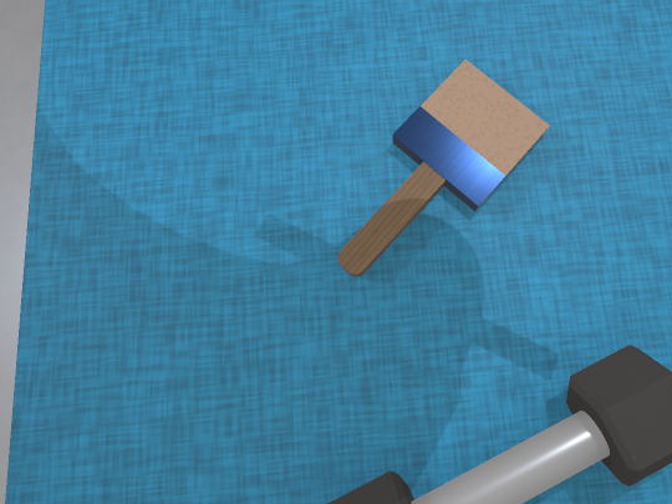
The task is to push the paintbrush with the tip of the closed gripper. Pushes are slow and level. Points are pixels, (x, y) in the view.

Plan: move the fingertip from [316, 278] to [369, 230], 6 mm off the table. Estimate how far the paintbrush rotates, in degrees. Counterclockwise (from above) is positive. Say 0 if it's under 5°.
0
